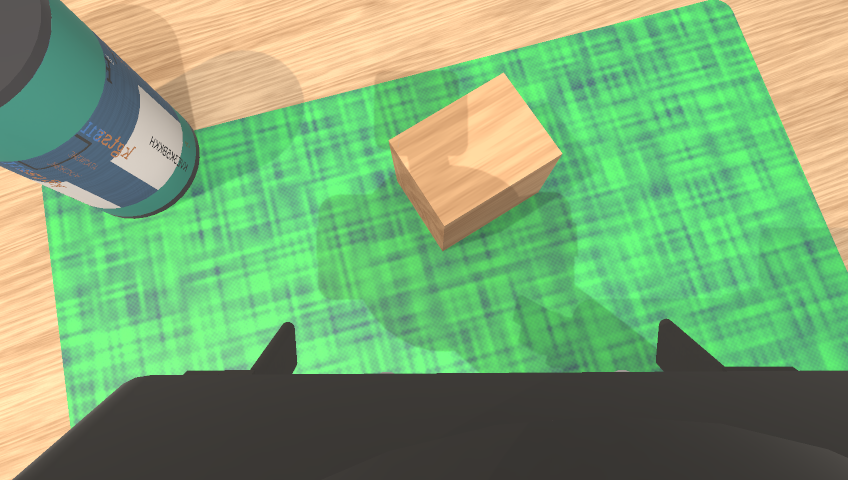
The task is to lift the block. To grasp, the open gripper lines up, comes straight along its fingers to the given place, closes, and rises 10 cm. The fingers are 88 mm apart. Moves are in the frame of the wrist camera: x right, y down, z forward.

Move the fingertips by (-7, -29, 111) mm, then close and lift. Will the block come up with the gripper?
No.
